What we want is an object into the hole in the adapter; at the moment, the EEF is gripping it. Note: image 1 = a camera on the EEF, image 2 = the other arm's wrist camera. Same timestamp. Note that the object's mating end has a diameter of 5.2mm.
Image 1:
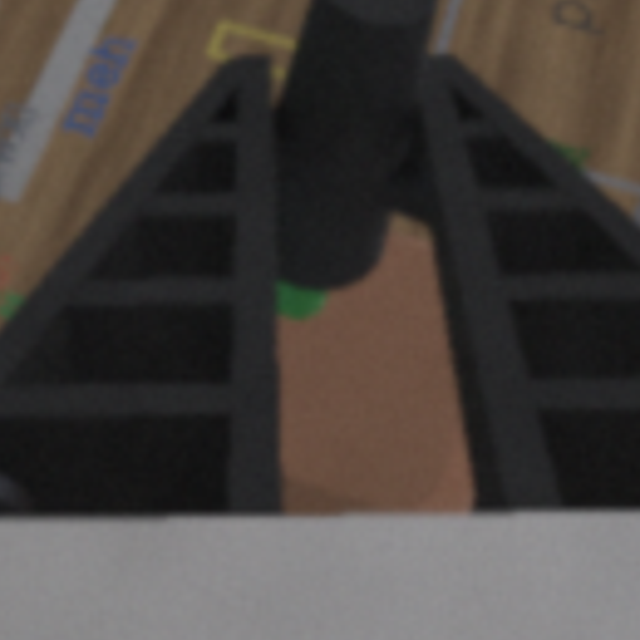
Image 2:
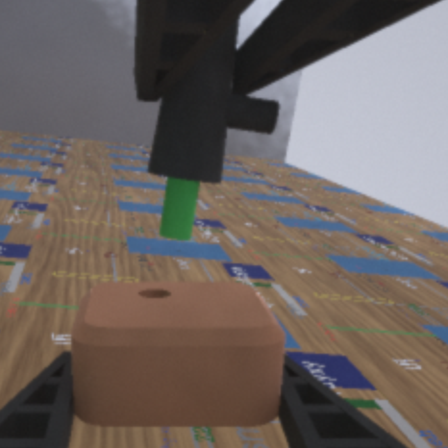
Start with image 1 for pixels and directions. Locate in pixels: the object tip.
[295, 294]

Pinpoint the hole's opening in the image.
[296, 283]

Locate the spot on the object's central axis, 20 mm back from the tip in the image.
[336, 144]

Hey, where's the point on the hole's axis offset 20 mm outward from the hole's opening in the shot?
[298, 145]

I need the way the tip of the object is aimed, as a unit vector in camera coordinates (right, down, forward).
[-0.15, 0.65, 0.75]

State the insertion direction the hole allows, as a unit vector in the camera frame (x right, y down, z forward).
[0.00, 0.66, 0.75]

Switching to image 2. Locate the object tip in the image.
[174, 237]

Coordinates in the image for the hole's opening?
[154, 293]

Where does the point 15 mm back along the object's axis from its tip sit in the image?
[190, 138]

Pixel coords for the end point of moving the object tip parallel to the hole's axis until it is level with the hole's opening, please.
[173, 308]

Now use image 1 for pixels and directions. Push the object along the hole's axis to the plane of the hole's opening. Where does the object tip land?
[294, 370]

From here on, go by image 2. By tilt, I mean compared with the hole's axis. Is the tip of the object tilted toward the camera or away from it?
toward

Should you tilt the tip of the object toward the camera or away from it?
away

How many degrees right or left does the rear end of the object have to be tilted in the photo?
8° left.

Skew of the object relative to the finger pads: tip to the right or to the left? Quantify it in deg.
8 degrees left

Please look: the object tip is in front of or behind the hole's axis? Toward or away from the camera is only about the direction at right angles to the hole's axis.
In front

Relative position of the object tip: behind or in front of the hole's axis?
In front

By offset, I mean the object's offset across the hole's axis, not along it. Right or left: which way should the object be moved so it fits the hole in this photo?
left

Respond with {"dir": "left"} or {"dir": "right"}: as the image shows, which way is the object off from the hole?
{"dir": "right"}

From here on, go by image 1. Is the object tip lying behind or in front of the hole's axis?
In front

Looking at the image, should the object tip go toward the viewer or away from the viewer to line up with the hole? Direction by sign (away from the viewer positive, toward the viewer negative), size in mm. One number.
9.2
